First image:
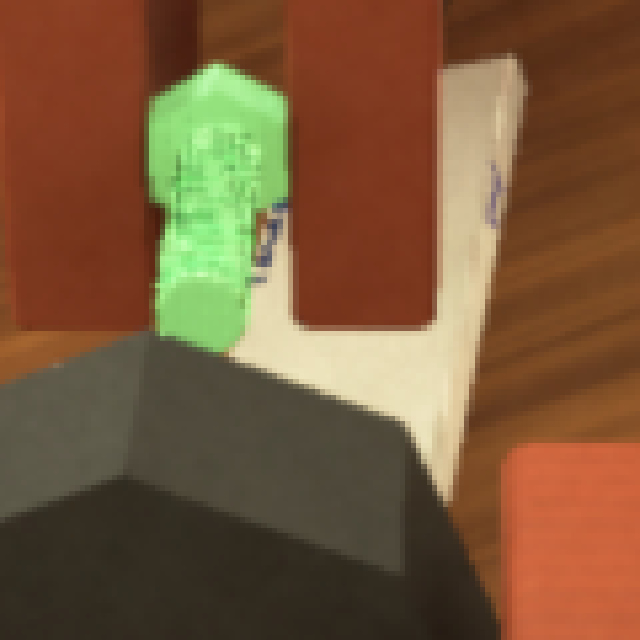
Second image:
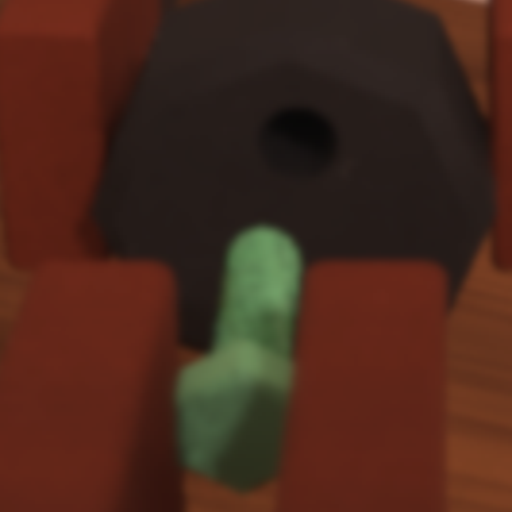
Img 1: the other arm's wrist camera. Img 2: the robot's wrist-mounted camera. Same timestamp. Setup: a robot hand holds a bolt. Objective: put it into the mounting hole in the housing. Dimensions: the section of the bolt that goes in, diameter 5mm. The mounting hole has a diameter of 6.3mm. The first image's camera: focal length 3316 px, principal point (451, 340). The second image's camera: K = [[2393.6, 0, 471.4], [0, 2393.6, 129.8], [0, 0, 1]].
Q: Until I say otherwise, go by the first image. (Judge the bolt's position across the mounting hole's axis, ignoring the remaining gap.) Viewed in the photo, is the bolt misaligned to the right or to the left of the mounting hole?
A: Right
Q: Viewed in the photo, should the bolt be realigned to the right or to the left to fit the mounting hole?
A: Left
